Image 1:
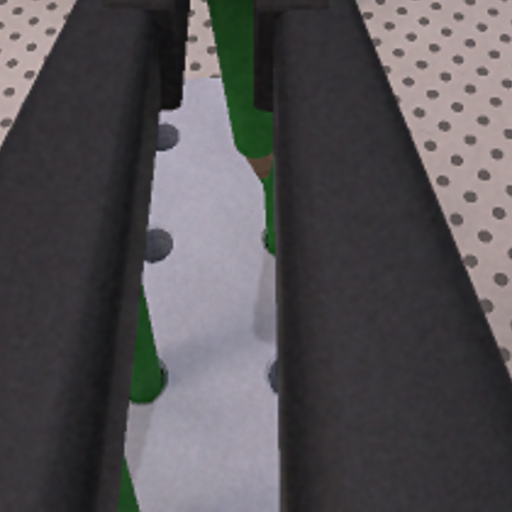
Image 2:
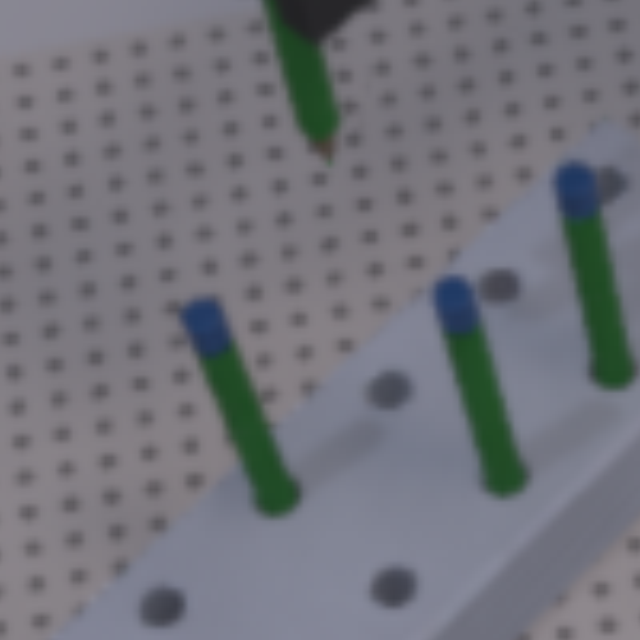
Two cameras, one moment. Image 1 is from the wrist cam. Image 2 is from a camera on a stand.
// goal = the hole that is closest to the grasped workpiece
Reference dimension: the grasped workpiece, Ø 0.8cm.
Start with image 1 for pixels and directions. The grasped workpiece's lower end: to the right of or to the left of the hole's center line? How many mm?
2 mm left
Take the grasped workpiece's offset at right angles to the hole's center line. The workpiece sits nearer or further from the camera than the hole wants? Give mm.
Nearer, 2 mm.
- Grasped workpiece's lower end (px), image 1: (264, 183)
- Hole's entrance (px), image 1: (289, 374)
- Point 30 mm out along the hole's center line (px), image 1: (285, 300)
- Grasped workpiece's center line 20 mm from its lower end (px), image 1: (252, 110)
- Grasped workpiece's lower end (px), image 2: (330, 165)
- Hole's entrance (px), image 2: (388, 388)
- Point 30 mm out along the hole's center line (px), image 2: (359, 299)
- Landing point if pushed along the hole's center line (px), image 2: (403, 389)
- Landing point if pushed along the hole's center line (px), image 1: (278, 382)
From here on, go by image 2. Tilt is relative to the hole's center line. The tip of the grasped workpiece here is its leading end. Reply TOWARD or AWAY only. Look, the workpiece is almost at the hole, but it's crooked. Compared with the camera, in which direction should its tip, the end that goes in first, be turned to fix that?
TOWARD
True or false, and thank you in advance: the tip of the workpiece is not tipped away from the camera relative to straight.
False
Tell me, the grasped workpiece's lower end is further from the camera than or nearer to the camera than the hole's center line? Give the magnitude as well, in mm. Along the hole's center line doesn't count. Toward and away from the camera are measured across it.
1 mm nearer
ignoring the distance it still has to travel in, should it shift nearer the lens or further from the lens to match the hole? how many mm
further from the lens, 1 mm
